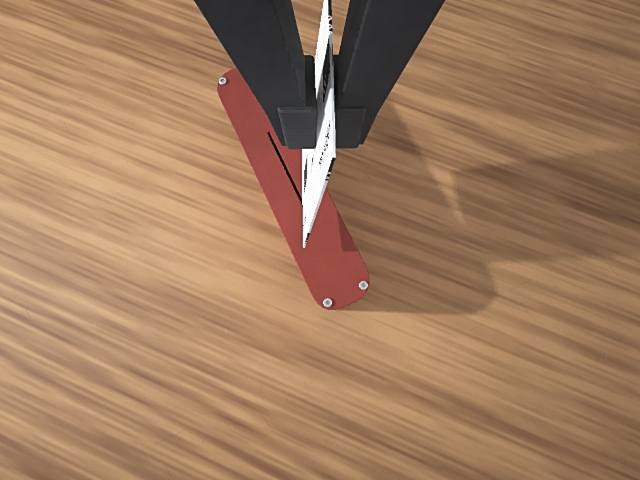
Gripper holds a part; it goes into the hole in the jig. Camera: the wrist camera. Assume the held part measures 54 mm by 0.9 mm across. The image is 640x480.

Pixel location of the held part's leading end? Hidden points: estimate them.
(303, 193)

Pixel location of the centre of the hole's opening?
(289, 176)

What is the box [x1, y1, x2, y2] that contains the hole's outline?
[267, 133, 312, 221]

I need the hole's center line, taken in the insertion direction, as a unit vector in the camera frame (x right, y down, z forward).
[0.01, 0.20, 0.98]

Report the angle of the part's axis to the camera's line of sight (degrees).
23

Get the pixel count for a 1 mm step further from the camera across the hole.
1.8

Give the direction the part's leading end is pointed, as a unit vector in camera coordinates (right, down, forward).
[-0.12, 0.27, 0.96]

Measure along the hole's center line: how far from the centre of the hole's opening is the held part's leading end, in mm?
10 mm

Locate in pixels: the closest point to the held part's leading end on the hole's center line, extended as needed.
(287, 168)

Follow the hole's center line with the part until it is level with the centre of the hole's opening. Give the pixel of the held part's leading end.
(304, 199)

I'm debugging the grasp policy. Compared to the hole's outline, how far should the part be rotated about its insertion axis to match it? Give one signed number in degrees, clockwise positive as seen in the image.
-25°

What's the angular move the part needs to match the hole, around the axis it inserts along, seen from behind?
25 degrees counterclockwise

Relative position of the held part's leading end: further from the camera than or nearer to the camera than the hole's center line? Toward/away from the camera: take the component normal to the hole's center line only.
Nearer

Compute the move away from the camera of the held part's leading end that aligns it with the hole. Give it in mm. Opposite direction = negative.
14

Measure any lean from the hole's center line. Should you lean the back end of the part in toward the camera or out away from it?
toward

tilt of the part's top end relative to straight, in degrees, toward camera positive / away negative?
-2°

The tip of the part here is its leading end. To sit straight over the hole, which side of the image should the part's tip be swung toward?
Right

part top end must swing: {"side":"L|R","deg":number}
{"side":"L","deg":9}
